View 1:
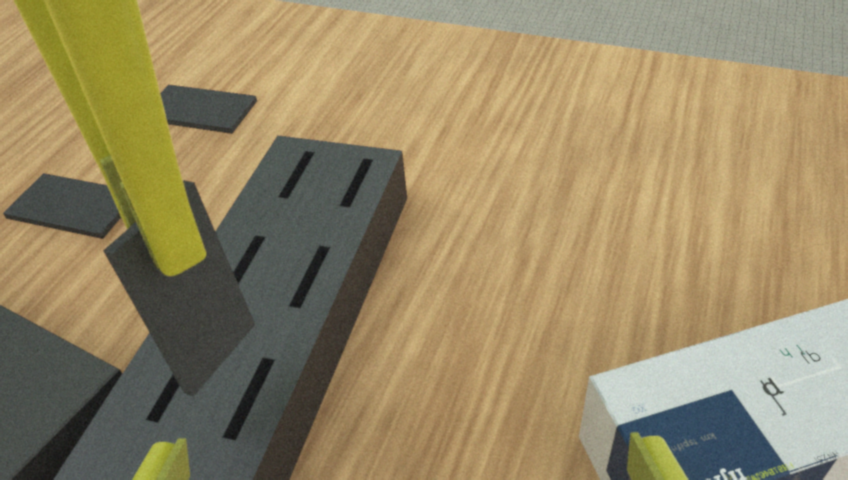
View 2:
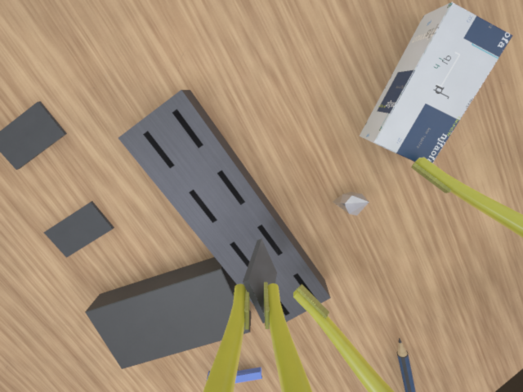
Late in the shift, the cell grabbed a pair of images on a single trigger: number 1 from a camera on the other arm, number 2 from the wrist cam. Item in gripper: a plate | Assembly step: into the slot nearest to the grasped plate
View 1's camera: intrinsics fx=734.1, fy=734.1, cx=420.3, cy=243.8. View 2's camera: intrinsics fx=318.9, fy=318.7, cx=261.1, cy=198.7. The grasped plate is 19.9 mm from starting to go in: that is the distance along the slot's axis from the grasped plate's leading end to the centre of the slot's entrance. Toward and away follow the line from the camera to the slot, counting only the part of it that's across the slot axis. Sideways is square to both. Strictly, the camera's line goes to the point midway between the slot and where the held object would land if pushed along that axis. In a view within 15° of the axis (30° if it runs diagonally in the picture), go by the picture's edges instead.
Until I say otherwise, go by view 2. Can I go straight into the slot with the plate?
Not yet. Tilt the plate's tail end 7° right, pivoting on its tip. Roll it 11° counterclockwise, as seen from its tail end. Shift the plate 2.2 mm right and 2.3 mm toward the camera. Then guide it straight in.

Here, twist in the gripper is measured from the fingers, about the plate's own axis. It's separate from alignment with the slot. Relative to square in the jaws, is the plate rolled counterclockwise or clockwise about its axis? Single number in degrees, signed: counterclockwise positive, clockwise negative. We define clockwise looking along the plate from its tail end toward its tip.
23

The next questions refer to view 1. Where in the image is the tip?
[221, 358]

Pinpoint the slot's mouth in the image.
[249, 397]

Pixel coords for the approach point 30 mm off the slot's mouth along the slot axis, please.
[223, 335]

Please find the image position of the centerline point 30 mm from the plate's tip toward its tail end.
[182, 279]

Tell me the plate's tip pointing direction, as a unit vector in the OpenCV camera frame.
[0.15, 0.76, 0.64]

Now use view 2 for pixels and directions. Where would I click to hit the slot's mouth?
[270, 240]

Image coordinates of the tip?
[267, 256]

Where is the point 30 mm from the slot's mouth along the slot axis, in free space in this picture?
[270, 260]

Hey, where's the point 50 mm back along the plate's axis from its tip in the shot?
[255, 301]

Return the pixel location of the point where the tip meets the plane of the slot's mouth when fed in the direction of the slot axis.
[267, 243]

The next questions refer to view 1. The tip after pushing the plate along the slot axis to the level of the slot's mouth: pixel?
[238, 397]
